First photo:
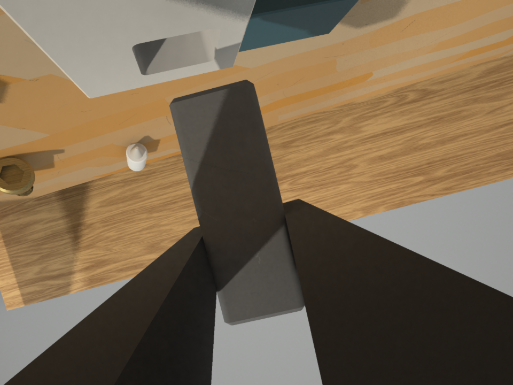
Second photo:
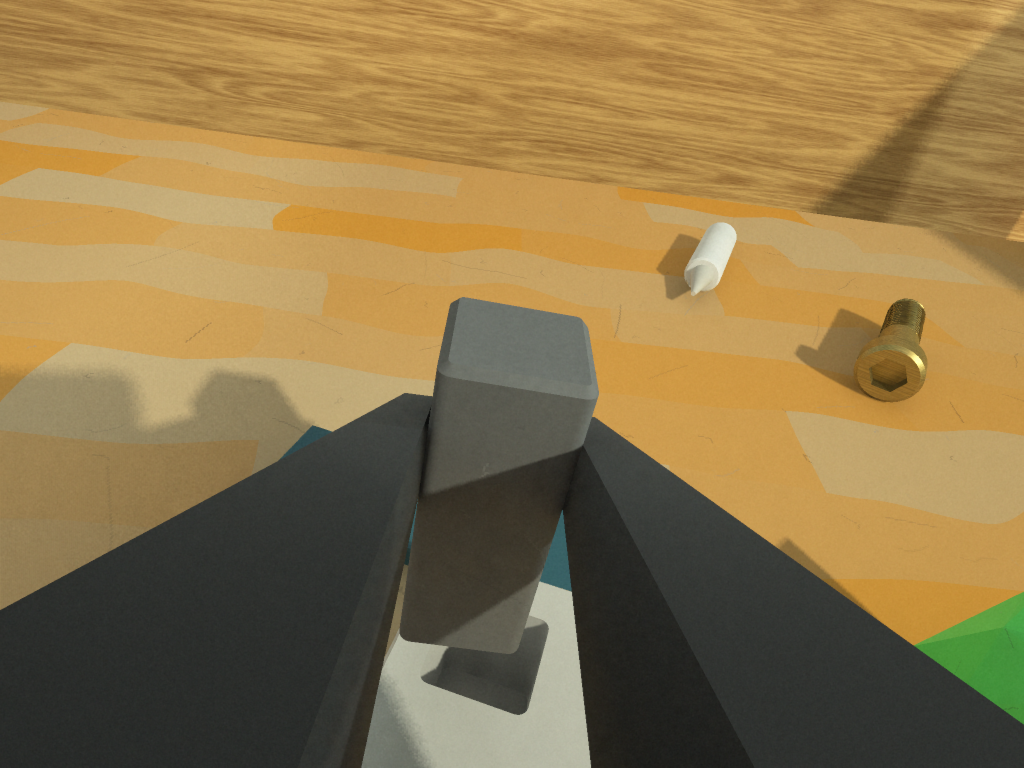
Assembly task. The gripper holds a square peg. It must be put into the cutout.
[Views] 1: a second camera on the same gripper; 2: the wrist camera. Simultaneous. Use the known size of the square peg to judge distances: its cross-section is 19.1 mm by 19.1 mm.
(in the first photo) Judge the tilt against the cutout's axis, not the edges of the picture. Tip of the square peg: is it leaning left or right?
Right.

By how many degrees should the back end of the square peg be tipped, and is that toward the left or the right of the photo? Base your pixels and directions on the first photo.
2°, toward the right.

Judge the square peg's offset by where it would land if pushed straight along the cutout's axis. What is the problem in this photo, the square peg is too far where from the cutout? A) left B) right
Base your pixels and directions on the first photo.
B
